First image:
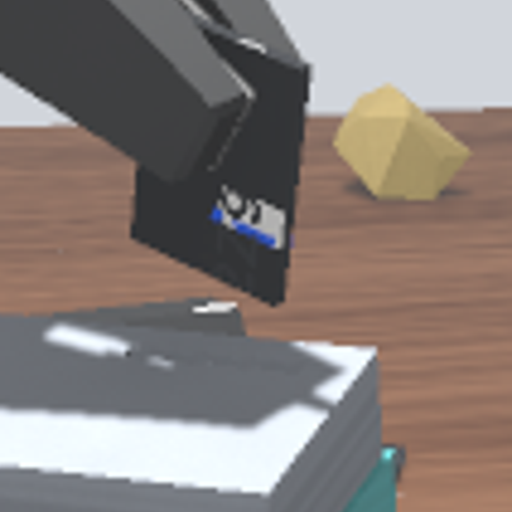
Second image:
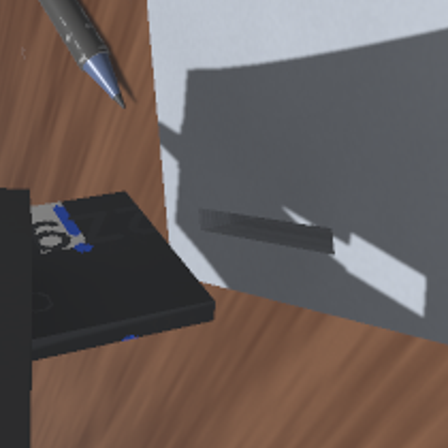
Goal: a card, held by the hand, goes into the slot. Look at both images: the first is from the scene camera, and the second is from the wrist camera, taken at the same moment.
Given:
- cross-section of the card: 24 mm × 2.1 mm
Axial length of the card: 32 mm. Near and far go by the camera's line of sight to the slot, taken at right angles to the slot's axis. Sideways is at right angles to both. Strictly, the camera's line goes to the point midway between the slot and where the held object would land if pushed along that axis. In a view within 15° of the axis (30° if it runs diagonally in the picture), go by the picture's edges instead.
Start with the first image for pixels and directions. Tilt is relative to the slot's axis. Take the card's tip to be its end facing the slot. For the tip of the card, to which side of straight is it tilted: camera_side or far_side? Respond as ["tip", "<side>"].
["tip", "far_side"]

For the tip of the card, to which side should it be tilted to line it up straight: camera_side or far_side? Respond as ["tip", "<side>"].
["tip", "camera_side"]

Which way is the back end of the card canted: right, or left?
It's canted right.

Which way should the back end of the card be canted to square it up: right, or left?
It should be canted left.

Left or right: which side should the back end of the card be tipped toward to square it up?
Left

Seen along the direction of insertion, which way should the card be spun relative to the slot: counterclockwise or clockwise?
It should be spun counterclockwise.
